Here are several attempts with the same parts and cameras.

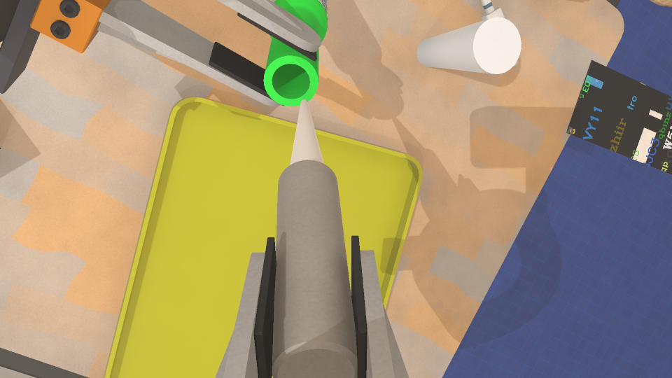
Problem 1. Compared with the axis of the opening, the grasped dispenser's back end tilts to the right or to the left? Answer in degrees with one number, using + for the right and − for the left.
3
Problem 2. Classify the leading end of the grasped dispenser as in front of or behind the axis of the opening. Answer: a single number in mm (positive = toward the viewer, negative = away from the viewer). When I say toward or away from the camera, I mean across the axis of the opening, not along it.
-7
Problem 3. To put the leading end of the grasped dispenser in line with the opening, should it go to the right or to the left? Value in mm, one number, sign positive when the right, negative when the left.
-5
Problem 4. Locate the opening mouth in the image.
[291, 81]
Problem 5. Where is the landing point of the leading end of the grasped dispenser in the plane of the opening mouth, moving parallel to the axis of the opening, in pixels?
[304, 101]

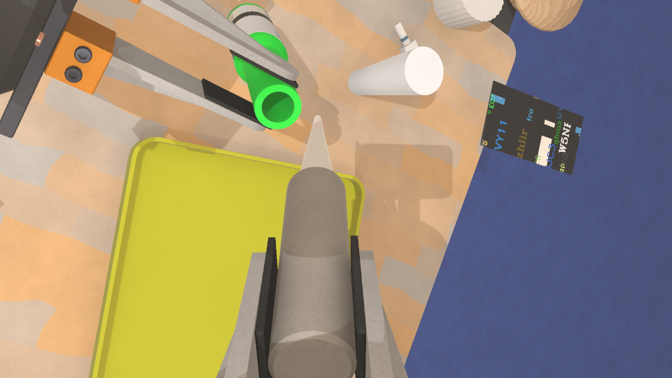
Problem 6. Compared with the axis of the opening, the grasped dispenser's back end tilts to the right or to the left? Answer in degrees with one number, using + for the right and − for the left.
-11
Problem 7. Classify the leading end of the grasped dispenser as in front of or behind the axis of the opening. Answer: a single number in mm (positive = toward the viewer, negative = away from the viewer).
2
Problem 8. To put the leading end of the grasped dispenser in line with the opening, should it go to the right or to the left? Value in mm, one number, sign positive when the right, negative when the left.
-12
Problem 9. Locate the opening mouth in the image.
[278, 107]
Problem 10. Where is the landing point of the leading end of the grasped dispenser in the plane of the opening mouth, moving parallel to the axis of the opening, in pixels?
[304, 91]

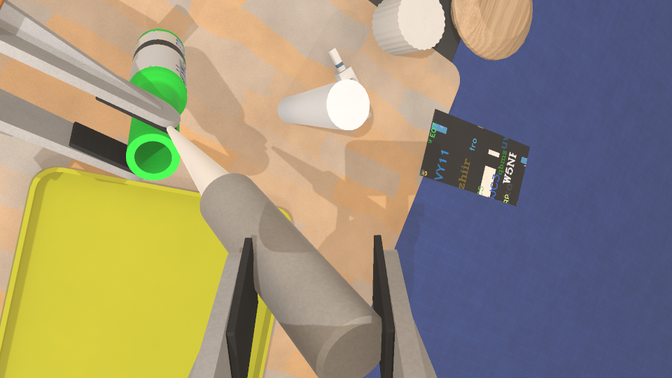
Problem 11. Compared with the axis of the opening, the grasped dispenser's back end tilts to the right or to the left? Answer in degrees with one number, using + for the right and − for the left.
17
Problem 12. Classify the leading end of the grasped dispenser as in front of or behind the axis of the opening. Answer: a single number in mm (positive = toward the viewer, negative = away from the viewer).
16
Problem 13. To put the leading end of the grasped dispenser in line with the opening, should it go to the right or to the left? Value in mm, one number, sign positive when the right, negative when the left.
-5
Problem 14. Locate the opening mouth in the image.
[153, 157]
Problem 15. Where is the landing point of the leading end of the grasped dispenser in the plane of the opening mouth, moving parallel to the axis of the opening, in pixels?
[170, 116]

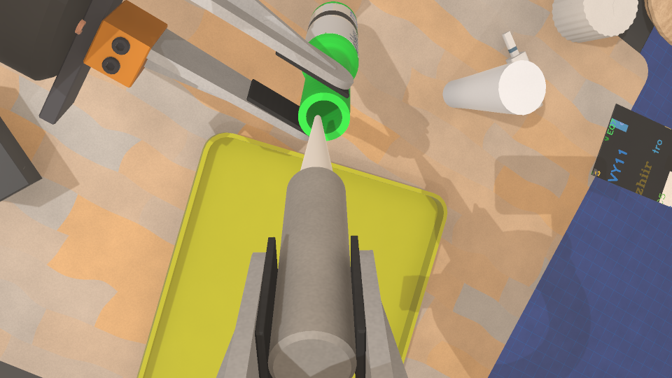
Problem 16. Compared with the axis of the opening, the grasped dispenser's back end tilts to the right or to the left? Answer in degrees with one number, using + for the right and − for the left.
2
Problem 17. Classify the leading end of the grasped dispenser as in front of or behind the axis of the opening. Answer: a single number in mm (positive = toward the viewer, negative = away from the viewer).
1
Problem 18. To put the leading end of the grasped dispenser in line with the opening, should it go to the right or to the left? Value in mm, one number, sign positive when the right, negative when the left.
2
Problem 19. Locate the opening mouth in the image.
[324, 117]
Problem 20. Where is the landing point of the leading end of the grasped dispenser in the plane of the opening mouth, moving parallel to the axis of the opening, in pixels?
[318, 115]

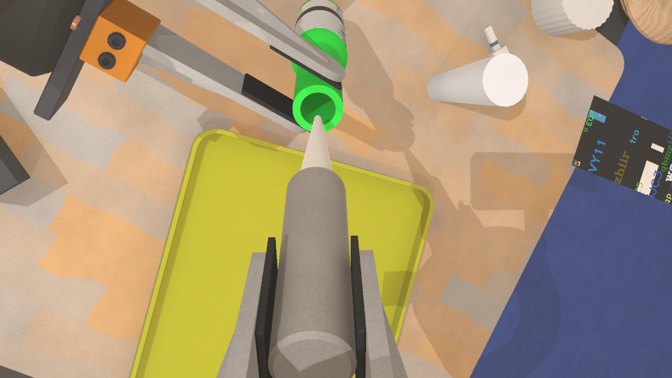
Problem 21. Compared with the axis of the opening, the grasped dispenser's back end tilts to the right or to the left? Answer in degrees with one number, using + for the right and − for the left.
0
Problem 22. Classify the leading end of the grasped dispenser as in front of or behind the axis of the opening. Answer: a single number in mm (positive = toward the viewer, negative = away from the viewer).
0
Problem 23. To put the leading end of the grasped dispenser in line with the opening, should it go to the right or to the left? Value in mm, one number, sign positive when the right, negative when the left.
0
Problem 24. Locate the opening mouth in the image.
[317, 109]
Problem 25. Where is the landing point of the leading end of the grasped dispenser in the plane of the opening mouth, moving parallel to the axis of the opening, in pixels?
[317, 109]

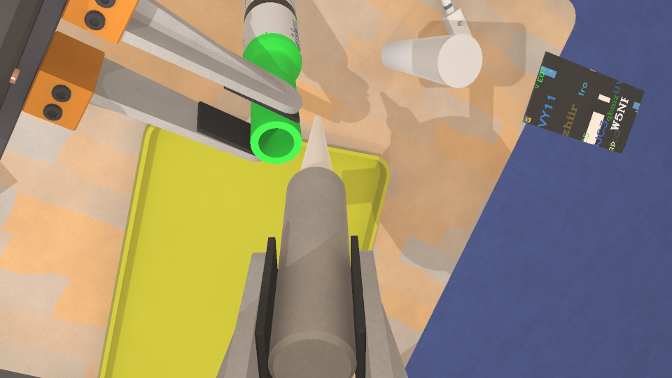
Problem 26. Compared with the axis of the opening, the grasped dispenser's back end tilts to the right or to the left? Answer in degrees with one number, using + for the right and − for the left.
-4
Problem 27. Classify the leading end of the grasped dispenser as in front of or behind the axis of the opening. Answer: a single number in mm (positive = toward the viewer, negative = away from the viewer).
9
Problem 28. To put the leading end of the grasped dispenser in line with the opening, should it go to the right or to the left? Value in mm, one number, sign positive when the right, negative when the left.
-15
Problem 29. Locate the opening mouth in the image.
[276, 143]
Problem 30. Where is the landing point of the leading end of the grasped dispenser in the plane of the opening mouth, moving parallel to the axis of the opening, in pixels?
[317, 117]

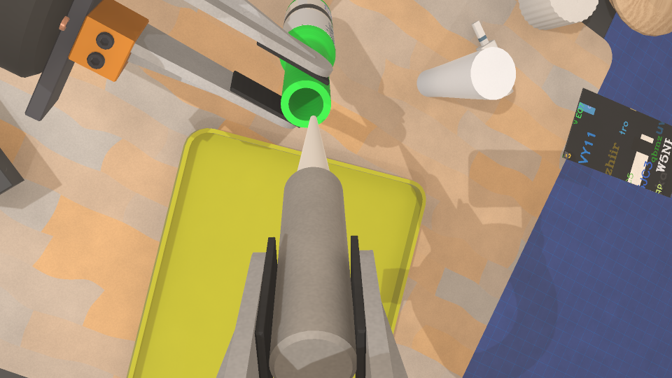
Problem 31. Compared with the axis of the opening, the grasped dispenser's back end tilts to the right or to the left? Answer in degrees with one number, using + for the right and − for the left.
0
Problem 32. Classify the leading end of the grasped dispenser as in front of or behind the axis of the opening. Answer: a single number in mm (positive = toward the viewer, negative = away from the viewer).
0
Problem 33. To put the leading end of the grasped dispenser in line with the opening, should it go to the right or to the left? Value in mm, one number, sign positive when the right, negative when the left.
-3
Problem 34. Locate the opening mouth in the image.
[306, 104]
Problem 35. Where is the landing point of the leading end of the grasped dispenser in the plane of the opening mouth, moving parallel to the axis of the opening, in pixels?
[313, 105]
